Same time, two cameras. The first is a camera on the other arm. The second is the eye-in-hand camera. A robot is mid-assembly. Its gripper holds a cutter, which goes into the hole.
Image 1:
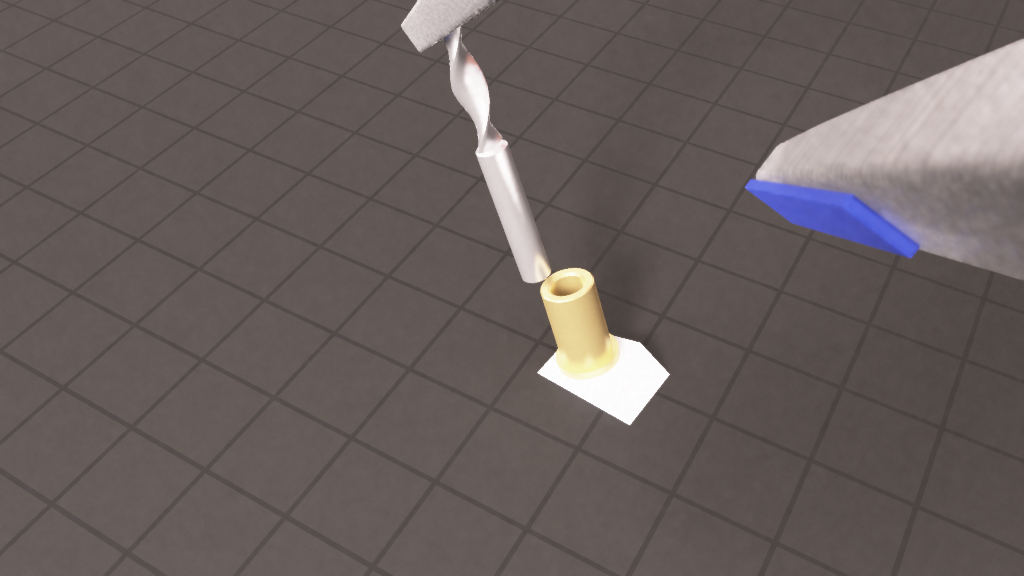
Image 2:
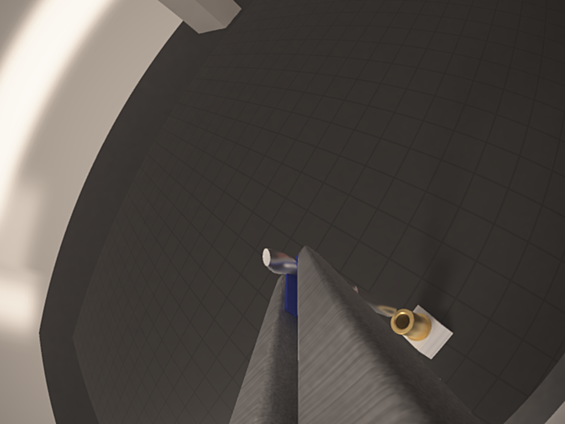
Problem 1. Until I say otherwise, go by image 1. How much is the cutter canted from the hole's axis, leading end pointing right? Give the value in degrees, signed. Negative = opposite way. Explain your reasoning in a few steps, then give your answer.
Leading end at [537, 275]
50 mm back along its center line: [490, 144]
If it were straight, that would be at [494, 142]
The difference has a component of 5.2 px left
At about 3.37 px/mm, that's 5.2 / 3.37 = 1.5 mm
Its rear end leans asin(1.5 / 50) = 2° that way, so its leading end points right
Final answer: 2

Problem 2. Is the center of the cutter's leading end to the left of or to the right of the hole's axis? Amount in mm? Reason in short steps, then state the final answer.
Leading end at [537, 275], hole at [566, 284]
Gap along the axis ≈ 0.3 mm
Pushed straight in, it lands at [537, 276]
Its miss has a component of 25.5 px left
Scale that way ≈ 3.1 px/mm
Offset = 25.5 / 3.1 = 8.2 mm
Final answer: 8.2 mm left

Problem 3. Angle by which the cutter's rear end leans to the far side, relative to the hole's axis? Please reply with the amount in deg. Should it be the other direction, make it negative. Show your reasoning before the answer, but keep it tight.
If it were straight, the cutter would be seen about 56° from end-on
It's seen about 56° from end-on
Its rear end leans 56 - 56 = 0°
Final answer: 0

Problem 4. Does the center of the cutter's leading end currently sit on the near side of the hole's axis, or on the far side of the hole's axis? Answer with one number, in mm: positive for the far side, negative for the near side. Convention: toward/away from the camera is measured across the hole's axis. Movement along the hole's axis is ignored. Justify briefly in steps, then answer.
Image 1: leading end at [537, 275], hole at [566, 284]
Image 2: leading end at [391, 310], hole at [402, 321]
Let g be the gap along the axis, d the offset away from image 1's camera, and s the offset to the right in image 1
s ≈ -8.2 mm
In image 1 it looks 5.3 mm out along the axis: 0.82 g + 0.57 d + 0.01 s = 5.3
In image 2 it looks -4.4 mm across the axis (down is positive): -0.89 d - 0.45 s = -4.4
Solving: g = 0.2 mm, d = 9.1 mm
Final answer: 9.1
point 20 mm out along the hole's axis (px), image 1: [551, 232]
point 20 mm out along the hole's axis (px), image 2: [388, 316]
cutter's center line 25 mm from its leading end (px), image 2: [372, 302]
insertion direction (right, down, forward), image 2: [0.72, 0.45, 0.53]
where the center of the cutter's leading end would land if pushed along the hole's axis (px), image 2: [391, 310]
